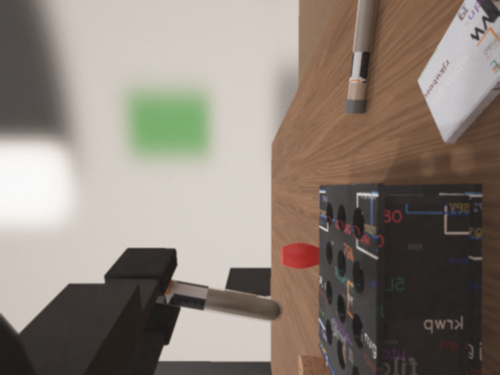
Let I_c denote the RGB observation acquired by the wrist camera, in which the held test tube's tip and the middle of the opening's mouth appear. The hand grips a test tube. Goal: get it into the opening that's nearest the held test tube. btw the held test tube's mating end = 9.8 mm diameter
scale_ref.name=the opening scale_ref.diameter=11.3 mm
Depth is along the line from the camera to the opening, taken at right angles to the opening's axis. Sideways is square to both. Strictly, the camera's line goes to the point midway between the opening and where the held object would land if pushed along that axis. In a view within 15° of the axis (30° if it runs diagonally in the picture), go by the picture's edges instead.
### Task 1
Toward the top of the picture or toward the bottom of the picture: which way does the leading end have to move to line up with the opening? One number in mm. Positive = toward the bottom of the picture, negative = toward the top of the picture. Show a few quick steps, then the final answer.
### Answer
Leading end at (281, 312), opening at (341, 308)
Gap along the axis ≈ 24.1 mm
Pushed straight in, it lands at (339, 312)
Its miss has a component of 3.6 px toward the bottom of the picture
Scale that way ≈ 2.61 px/mm
Offset = 3.6 / 2.61 = 1.4 mm
Answer: -1.4

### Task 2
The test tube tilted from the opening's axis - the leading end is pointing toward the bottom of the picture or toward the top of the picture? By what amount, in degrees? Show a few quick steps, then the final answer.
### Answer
Leading end at (281, 312)
30 mm back along its center line: (211, 299)
If it were straight, that would be at (210, 311)
The difference has a component of 12.3 px toward the top of the picture
At about 2.57 px/mm, that's 12.3 / 2.57 = 4.8 mm
Its rear end leans asin(4.8 / 30) = 9° that way, so its leading end points toward the bottom of the picture
Answer: 9 deg down

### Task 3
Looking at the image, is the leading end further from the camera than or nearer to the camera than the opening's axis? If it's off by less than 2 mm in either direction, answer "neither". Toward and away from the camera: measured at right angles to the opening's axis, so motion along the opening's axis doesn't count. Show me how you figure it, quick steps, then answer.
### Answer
Leading end at (281, 312), opening at (341, 308)
Gap along the axis ≈ 24.1 mm
Pushed straight in, it lands at (339, 312)
Its miss has a component of 2.5 px further from the camera
Scale that way ≈ 0.68 px/mm
Offset = 2.5 / 0.68 = 3.7 mm
Answer: Further

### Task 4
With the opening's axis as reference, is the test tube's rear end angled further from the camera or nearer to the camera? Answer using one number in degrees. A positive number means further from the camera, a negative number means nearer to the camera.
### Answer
-7

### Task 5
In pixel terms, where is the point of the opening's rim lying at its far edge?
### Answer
(337, 308)

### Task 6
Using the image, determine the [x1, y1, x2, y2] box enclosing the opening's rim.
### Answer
[337, 294, 345, 323]

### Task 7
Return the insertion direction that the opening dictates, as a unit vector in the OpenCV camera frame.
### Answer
[1.00, 0.00, 0.00]

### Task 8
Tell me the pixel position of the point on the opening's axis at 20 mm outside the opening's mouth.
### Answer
(292, 308)
